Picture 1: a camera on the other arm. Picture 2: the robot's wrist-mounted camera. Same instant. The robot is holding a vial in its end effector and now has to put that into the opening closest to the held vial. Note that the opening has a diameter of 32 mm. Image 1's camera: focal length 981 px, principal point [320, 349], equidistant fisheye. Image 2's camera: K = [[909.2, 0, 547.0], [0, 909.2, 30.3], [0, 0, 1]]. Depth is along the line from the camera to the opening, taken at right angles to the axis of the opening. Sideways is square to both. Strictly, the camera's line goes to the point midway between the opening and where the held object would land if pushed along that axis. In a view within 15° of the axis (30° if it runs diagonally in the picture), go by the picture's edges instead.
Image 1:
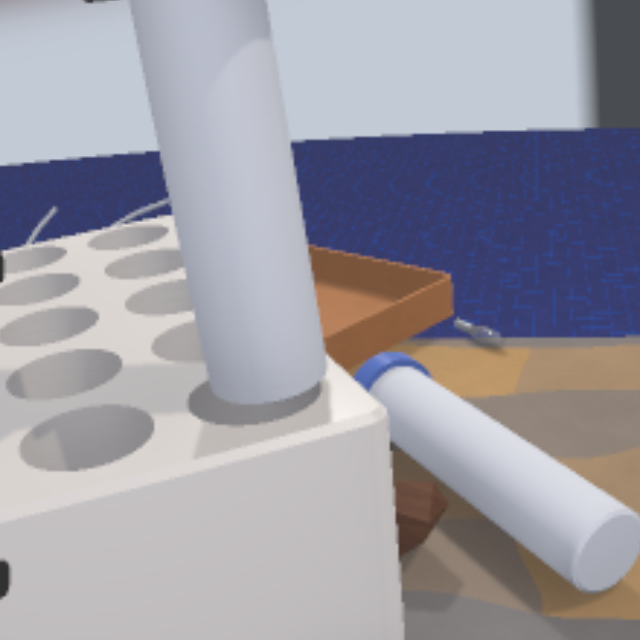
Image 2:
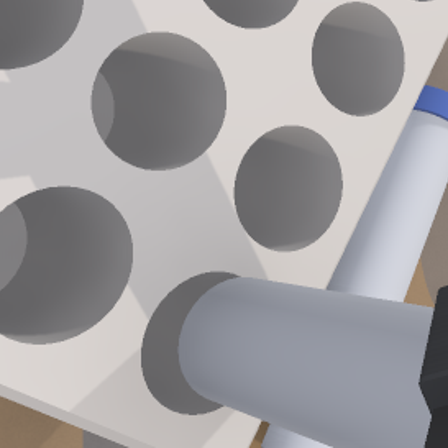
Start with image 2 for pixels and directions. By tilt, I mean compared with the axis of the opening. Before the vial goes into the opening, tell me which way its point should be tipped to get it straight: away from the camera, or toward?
Toward
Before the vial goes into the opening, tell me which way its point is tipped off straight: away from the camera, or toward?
Away
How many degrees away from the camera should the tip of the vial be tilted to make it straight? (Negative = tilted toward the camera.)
-4°
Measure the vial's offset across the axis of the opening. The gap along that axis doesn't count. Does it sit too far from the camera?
Yes.
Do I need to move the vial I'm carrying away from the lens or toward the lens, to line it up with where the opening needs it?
I need to move it toward the lens.
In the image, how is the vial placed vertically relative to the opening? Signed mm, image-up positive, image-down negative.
+2.2 mm
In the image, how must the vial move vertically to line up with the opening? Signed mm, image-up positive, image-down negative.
-2.2 mm
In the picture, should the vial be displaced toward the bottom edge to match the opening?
Yes
